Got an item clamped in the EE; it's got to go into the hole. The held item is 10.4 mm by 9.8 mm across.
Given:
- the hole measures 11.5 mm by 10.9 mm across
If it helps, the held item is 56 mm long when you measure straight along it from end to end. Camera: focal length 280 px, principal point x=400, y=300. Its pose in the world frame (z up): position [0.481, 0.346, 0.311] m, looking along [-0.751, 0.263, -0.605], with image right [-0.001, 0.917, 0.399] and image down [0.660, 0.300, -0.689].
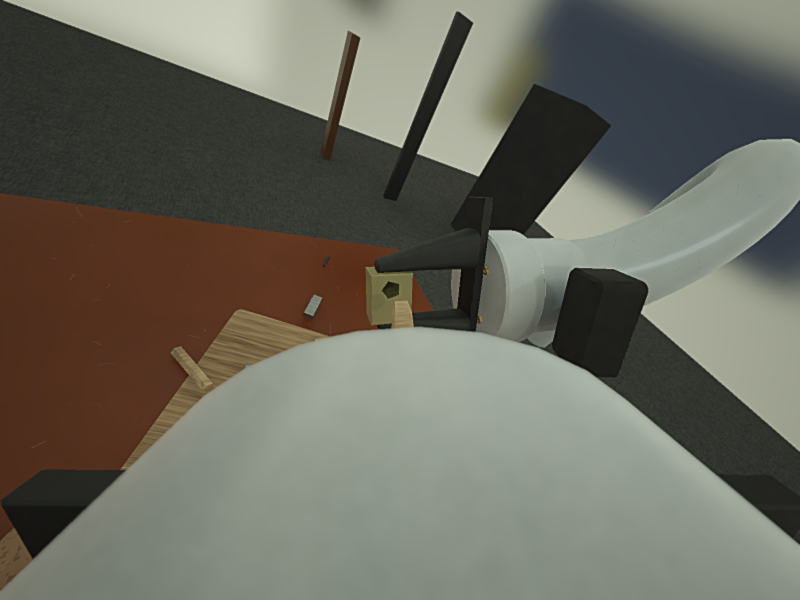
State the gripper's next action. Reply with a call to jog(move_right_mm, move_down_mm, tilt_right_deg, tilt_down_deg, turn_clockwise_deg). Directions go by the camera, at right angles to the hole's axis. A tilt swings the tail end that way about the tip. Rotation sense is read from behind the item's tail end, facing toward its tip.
jog(-0.5, -2.5, 14, 3, 23)
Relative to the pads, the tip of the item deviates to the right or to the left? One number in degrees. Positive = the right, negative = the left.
0.0
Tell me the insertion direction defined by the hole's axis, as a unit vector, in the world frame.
[-0.91, -0.10, -0.41]
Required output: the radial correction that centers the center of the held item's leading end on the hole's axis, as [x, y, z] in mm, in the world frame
[-0.7, -1.4, 2.0]
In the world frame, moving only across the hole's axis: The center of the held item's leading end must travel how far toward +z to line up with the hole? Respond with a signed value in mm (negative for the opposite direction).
2.0
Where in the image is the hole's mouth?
x=391, y=290
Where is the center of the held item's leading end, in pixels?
x=401, y=308
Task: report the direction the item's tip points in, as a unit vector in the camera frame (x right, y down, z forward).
[0.00, -0.31, 0.95]
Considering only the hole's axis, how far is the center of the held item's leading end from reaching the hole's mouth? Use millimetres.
23.8 mm
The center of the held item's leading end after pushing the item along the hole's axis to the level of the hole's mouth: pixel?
x=391, y=294
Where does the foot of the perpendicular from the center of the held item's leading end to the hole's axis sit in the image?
x=401, y=304
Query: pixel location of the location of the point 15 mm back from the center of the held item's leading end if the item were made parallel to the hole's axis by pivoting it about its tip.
x=409, y=320
